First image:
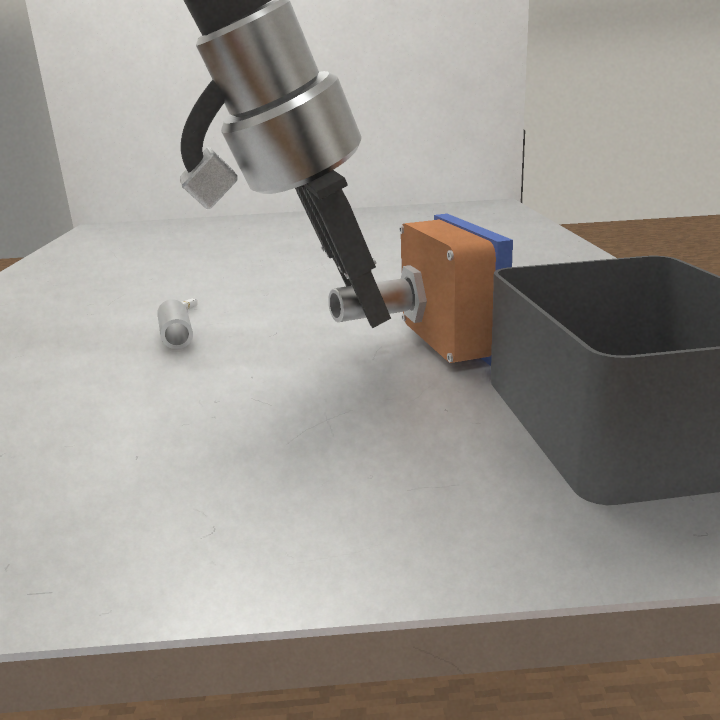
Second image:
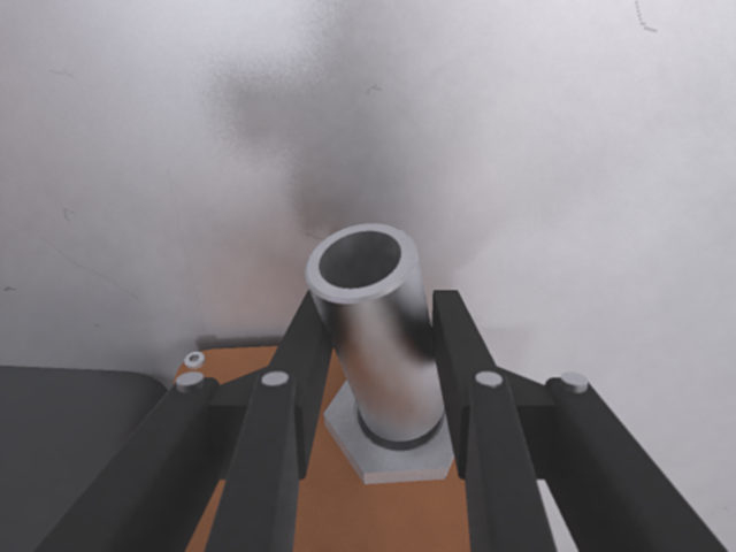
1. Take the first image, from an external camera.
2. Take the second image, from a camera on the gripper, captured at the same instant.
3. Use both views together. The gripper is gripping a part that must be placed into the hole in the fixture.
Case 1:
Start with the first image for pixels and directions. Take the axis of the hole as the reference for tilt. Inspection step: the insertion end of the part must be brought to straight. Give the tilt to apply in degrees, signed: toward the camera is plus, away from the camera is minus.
11.5°

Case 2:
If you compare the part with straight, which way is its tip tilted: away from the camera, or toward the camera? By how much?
Away from the camera, 11.5 degrees

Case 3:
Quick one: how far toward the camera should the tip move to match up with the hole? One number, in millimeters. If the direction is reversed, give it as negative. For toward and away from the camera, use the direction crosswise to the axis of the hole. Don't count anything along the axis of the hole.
+1.0

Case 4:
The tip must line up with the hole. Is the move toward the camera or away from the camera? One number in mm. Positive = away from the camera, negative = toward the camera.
-1.0
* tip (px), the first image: [403, 294]
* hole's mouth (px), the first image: [408, 294]
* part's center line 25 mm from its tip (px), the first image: [375, 299]
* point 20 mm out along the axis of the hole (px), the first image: [384, 297]
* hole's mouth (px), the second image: [399, 409]
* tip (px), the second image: [402, 401]
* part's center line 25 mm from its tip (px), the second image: [387, 351]
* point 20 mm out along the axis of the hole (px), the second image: [400, 367]
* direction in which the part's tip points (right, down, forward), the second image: [0.18, 0.70, 0.69]
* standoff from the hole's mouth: 3.7 mm
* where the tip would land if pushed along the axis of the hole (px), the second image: [402, 409]
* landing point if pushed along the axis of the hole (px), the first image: [408, 294]

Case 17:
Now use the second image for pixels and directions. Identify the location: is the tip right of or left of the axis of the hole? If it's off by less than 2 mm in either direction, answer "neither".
neither
